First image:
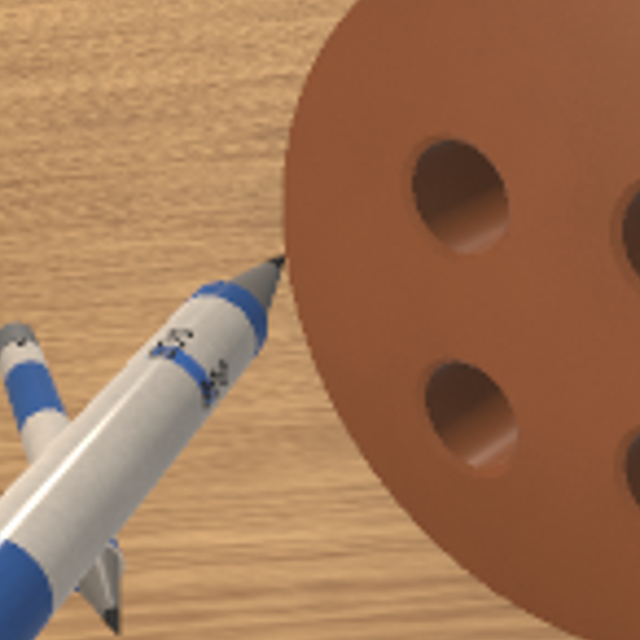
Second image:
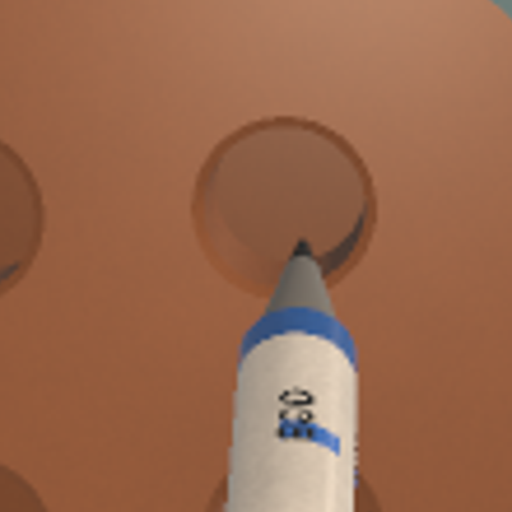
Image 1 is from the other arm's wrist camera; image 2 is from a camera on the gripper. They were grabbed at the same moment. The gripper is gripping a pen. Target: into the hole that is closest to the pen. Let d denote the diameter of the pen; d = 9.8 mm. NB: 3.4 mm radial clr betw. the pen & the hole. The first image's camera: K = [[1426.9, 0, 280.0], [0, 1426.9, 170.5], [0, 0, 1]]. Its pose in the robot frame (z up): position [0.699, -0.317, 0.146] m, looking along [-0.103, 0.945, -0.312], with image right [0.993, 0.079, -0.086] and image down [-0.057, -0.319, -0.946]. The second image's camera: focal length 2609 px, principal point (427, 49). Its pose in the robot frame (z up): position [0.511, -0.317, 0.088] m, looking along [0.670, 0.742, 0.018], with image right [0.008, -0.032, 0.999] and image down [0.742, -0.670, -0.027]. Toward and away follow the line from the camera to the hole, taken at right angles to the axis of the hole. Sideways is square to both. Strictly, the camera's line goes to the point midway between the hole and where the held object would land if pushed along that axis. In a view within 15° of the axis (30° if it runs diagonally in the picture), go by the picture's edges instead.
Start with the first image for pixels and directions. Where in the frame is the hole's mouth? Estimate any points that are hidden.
(454, 199)
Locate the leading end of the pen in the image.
(281, 258)
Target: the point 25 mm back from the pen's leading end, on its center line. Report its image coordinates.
(204, 348)
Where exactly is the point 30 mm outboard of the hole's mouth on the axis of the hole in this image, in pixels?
(309, 271)
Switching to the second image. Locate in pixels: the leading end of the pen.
(303, 243)
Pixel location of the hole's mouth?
(284, 208)
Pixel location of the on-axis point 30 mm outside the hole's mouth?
(272, 246)
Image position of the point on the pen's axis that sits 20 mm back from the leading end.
(297, 369)
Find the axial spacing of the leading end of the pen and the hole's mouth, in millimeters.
33.9
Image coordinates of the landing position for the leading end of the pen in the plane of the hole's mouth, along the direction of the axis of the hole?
(312, 201)
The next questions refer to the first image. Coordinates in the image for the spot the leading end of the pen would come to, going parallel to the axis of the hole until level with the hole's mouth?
(449, 179)
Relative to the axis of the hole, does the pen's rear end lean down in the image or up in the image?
down
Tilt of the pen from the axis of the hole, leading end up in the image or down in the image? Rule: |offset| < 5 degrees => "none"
up
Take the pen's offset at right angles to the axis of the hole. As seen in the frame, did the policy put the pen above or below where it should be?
Above
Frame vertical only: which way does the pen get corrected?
Toward the bottom
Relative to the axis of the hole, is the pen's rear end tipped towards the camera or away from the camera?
towards
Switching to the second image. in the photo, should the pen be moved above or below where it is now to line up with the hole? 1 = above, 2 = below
2
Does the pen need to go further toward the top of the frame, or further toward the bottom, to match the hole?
Further toward the bottom
